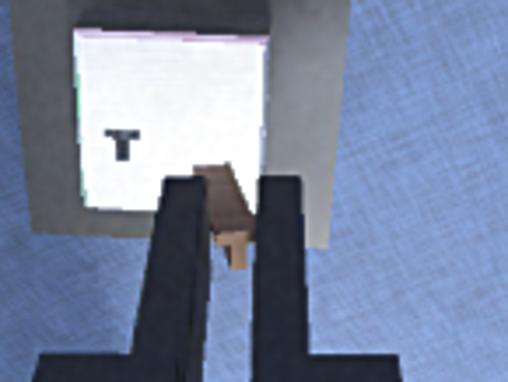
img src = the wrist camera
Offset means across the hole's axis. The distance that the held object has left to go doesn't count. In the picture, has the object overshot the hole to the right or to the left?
It has overshot to the right.
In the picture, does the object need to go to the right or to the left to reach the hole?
It needs to go to the left.
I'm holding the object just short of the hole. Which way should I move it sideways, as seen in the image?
Left.
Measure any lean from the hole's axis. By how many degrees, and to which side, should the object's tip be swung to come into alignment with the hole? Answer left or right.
13 degrees, right
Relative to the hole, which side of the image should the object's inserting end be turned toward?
Right
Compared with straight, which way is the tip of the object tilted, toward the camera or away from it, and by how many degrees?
Away from the camera, 8°
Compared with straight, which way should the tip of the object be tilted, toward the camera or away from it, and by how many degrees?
Toward the camera, 8°
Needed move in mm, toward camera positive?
-8.6 mm
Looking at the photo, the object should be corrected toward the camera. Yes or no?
No
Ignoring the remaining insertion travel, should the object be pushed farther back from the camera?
Yes.
